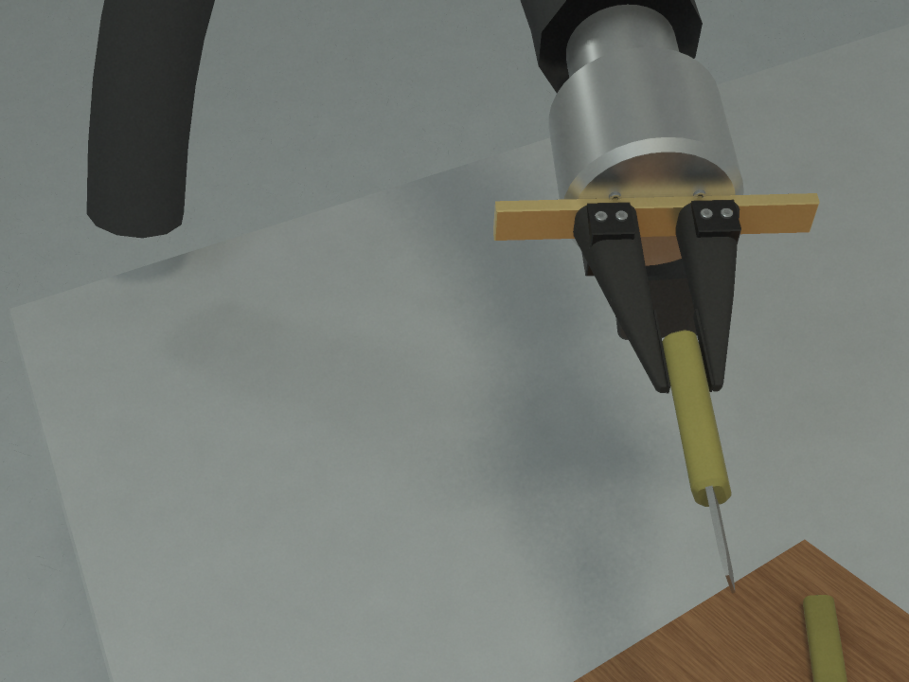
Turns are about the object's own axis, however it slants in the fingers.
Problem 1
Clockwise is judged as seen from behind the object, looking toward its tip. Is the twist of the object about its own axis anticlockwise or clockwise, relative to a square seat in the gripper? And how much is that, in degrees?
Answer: 20° clockwise
